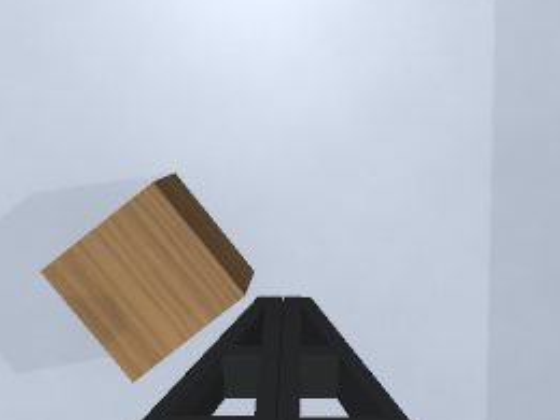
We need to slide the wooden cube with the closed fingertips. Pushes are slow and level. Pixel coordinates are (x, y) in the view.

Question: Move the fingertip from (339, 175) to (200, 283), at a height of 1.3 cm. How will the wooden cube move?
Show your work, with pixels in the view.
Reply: In the view, it goes mostly left.
The center of mass is at (155, 271).
The push's line passes below the center of mass.
Pushing left, below the center of mass, turns it clockwise.
Answer: It slides, and turns clockwise by about 45° (seen from above).
